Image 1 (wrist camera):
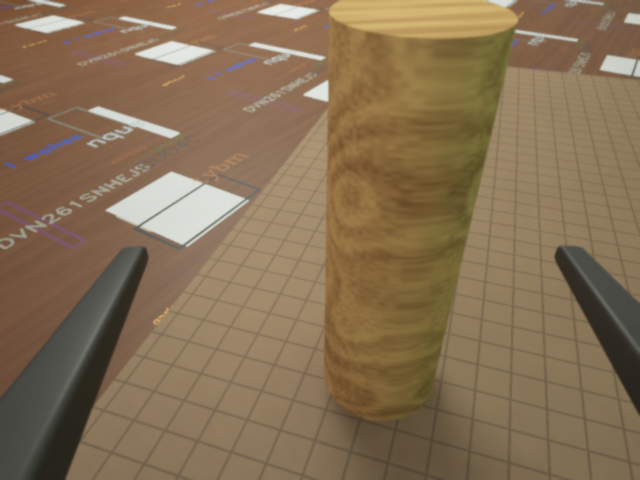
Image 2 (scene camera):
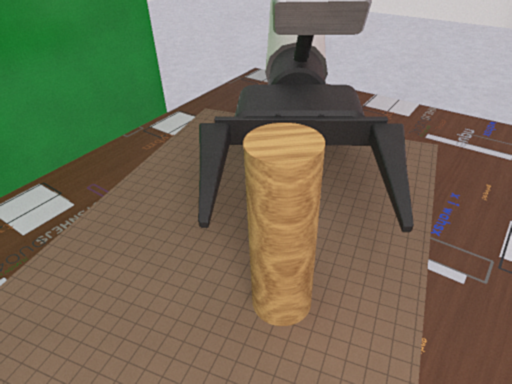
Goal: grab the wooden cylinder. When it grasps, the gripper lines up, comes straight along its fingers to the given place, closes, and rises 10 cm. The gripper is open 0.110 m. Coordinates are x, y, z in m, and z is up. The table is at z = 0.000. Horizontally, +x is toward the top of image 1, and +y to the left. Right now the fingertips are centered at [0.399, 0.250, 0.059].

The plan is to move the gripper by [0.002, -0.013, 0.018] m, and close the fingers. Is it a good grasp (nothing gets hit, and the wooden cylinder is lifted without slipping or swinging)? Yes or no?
Yes

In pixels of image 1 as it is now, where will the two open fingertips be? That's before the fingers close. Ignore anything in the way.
[185, 194] and [624, 193]

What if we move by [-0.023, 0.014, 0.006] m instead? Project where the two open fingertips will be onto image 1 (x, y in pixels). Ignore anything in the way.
[51, 298] and [540, 296]

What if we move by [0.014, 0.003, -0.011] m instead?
[157, 251] and [516, 251]

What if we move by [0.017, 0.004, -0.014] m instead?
[158, 253] and [507, 252]

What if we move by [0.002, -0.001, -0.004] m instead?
[156, 259] and [551, 258]

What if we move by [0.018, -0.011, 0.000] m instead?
[201, 214] and [569, 214]

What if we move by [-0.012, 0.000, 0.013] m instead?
[122, 241] and [590, 240]
